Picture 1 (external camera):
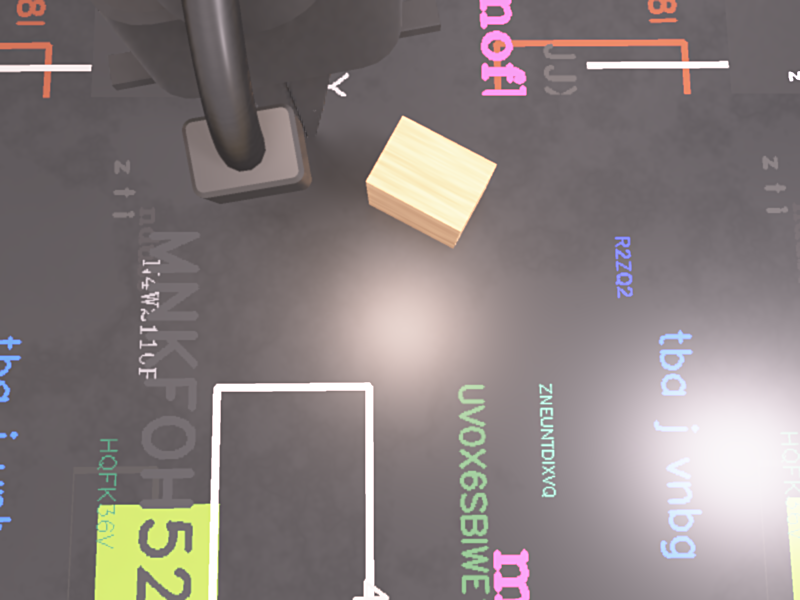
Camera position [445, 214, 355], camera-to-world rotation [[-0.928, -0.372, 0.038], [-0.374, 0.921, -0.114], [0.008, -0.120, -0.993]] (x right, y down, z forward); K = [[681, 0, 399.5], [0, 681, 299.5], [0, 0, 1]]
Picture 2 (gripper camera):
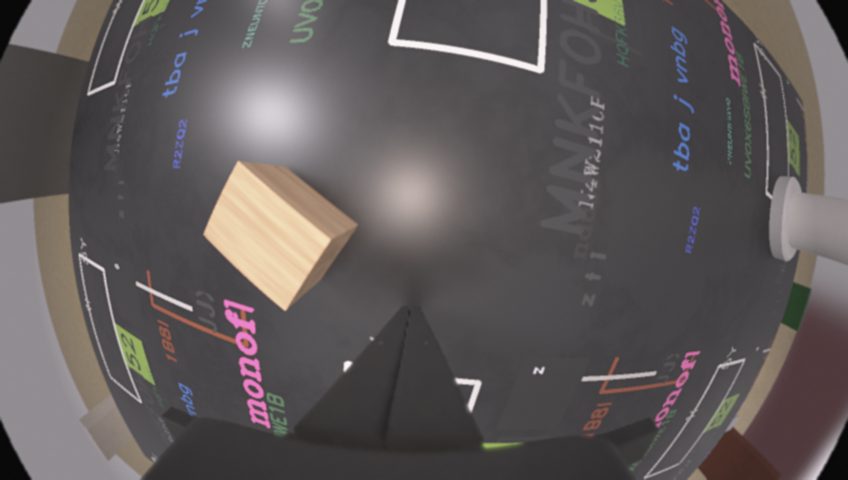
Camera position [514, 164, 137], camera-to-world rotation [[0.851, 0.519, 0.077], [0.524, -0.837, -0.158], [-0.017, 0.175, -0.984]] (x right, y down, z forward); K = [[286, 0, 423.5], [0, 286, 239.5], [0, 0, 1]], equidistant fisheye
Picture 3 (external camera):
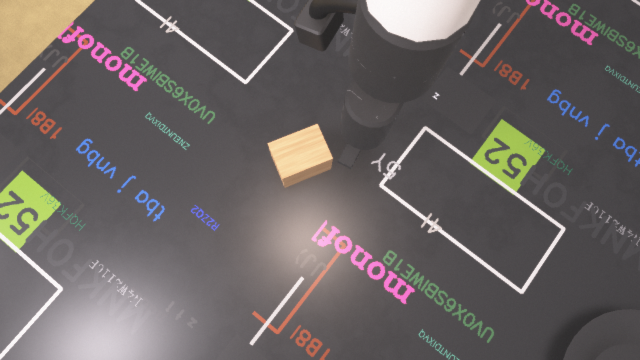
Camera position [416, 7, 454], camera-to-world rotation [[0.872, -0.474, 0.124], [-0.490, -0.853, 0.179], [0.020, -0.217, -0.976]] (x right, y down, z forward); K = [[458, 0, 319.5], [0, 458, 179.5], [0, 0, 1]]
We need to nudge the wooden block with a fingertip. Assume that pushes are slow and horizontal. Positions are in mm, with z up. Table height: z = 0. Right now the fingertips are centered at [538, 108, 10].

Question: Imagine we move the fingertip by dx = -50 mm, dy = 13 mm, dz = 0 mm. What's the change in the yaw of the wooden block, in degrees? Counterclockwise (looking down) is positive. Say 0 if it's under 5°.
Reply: 13

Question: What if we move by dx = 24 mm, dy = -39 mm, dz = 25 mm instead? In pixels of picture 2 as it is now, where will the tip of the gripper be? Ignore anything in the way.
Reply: [411, 419]
